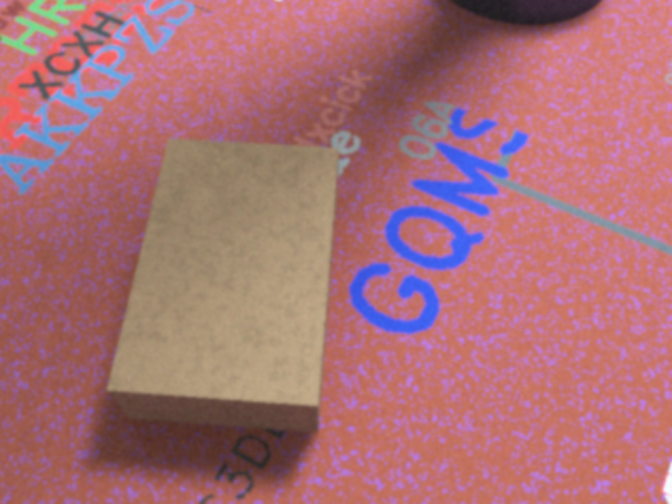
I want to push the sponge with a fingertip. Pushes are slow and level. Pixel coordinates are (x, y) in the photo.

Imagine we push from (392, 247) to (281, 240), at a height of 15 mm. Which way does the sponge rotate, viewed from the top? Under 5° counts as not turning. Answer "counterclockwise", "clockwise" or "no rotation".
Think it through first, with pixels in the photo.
In the photo, it goes mostly left.
The center of mass is at (238, 276).
The push's line passes above the center of mass.
Pushing left, above the center of mass, turns it counterclockwise.
Answer: counterclockwise
